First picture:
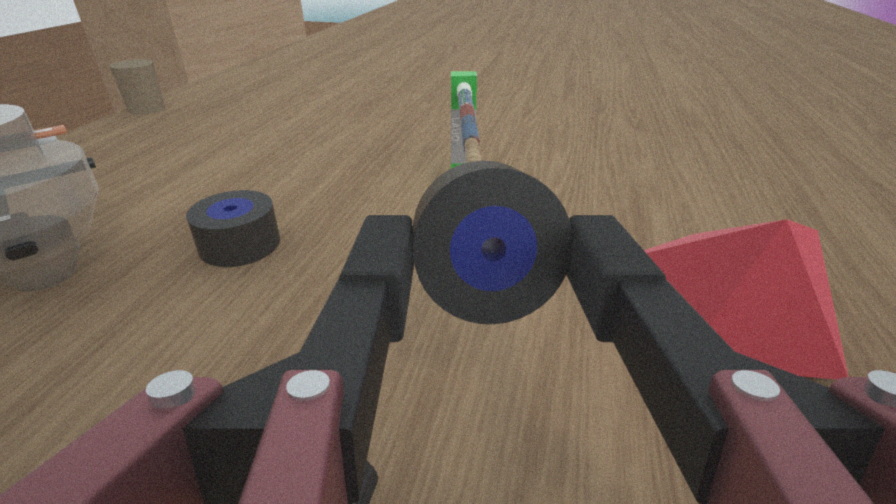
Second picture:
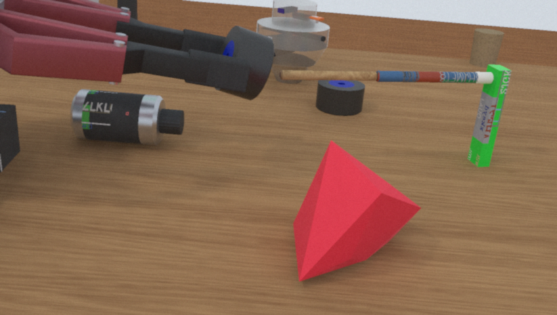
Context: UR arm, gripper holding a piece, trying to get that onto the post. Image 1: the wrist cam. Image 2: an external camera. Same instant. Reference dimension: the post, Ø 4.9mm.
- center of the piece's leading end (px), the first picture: (481, 230)
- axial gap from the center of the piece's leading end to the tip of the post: 11 mm
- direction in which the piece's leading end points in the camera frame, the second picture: [0.89, 0.25, 0.39]
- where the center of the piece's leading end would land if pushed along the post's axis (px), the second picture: (280, 69)
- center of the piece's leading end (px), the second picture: (260, 69)

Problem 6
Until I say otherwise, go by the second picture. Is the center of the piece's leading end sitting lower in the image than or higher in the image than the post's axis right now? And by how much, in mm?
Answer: 3 mm higher

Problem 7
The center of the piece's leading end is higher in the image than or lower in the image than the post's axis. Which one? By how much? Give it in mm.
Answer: 3 mm higher
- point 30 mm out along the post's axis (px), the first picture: (490, 286)
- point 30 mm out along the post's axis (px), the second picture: (223, 74)
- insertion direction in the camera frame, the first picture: [-0.01, -0.55, 0.83]
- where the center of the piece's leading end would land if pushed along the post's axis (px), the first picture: (478, 209)
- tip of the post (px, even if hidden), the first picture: (481, 217)

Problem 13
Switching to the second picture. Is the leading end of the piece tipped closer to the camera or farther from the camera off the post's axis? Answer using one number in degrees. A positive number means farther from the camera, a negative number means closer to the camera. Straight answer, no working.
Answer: 9

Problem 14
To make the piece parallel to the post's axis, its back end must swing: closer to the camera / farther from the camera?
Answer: farther
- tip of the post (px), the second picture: (280, 74)
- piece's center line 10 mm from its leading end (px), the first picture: (487, 239)
